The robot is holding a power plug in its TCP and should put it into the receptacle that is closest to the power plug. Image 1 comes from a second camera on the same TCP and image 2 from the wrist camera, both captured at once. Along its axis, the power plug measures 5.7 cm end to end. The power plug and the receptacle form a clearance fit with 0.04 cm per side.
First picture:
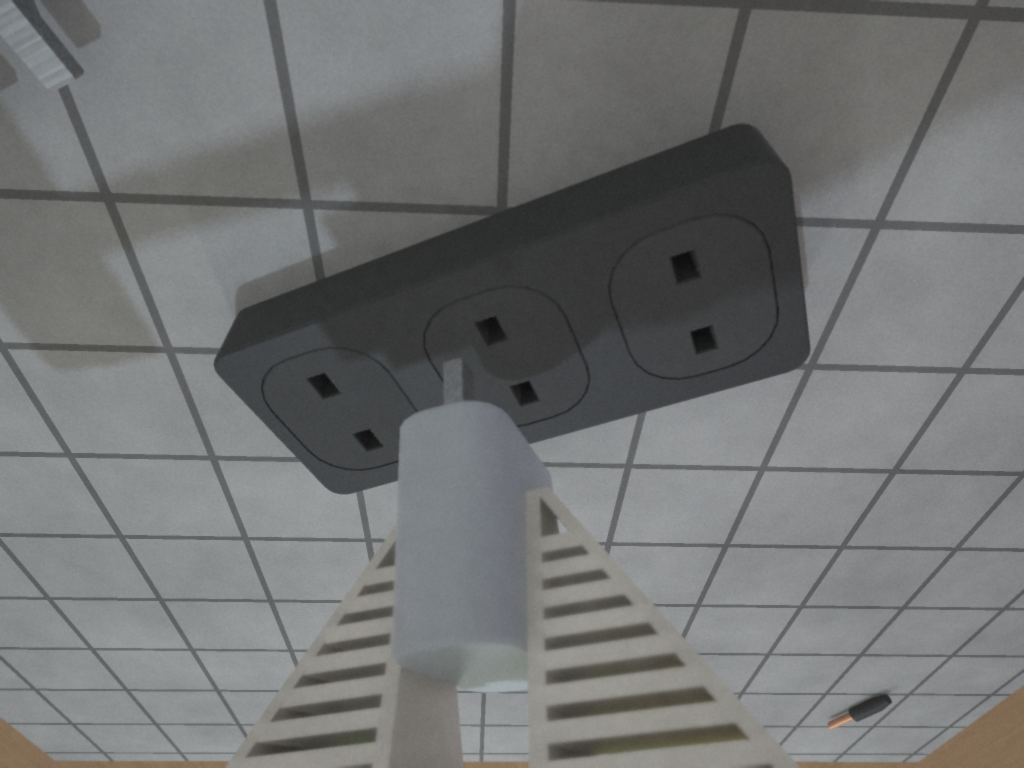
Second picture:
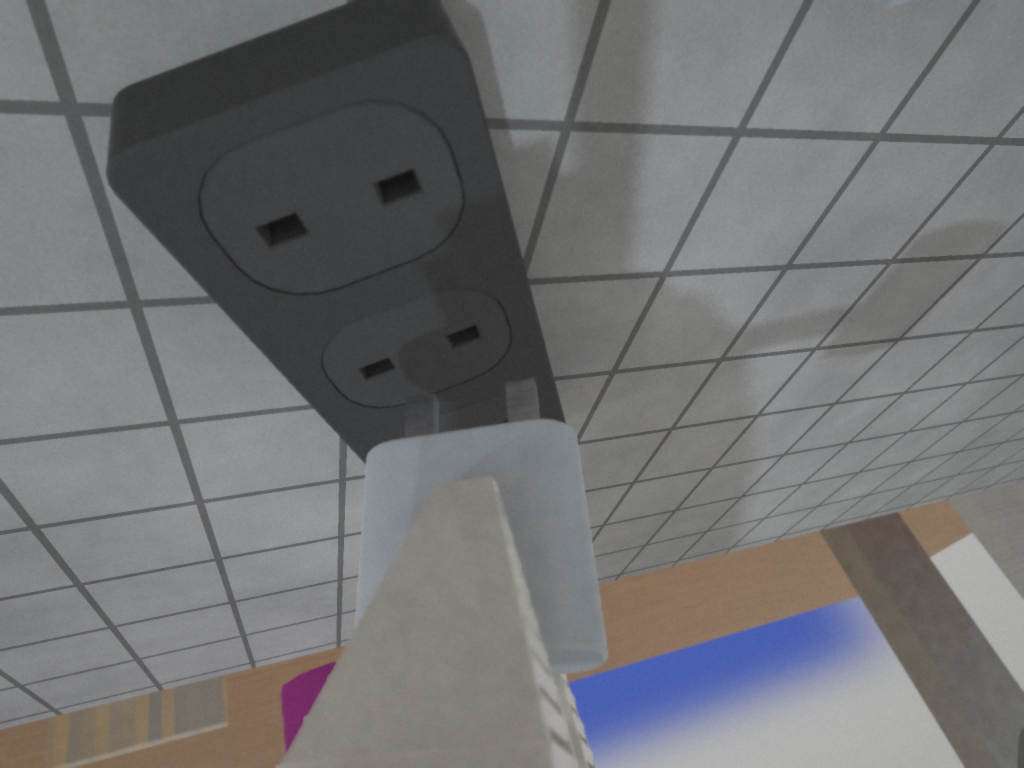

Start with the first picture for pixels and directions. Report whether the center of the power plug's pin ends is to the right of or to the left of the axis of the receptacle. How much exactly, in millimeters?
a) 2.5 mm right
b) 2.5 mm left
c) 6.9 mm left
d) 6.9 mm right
c

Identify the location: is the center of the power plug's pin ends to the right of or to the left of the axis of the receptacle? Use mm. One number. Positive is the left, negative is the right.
6.9

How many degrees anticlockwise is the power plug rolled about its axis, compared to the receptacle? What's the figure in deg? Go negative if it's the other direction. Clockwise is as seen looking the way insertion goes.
-2

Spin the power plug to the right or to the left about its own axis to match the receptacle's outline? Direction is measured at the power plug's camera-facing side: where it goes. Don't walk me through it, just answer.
Left

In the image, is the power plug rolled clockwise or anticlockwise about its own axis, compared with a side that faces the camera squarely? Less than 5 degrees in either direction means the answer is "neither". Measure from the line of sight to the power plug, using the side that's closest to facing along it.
Anticlockwise

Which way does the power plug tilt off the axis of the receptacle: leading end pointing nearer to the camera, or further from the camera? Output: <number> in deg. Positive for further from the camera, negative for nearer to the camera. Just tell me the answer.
-13

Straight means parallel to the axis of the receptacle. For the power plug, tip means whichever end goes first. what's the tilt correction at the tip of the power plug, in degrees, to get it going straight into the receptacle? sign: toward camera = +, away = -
-13°

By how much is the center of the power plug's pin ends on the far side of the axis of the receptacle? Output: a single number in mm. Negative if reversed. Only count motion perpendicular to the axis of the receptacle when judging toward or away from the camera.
-6.7
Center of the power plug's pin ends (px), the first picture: [478, 393]
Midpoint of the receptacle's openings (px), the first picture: [508, 363]
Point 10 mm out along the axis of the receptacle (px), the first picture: [509, 391]
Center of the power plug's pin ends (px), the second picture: [471, 391]
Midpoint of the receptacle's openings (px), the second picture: [421, 353]
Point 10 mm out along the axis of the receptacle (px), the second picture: [430, 386]
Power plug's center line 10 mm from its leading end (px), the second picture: [472, 430]
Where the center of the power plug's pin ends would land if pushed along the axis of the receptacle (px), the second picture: [451, 331]
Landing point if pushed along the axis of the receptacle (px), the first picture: [480, 342]
